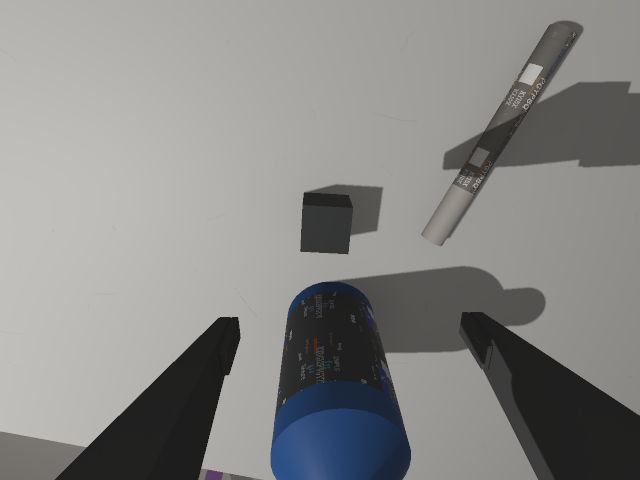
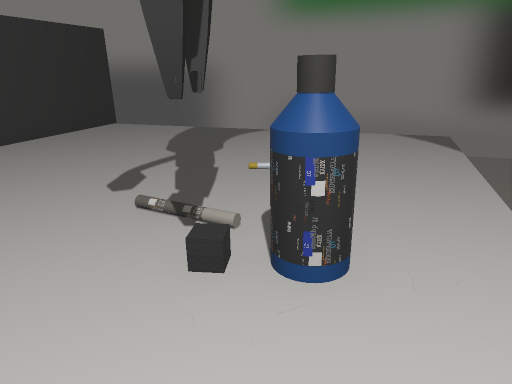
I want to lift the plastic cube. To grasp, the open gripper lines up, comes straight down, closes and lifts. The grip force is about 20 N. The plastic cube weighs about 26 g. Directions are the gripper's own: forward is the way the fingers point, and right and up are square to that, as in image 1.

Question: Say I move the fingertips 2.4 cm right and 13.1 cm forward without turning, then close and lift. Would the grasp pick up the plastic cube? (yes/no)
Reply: no
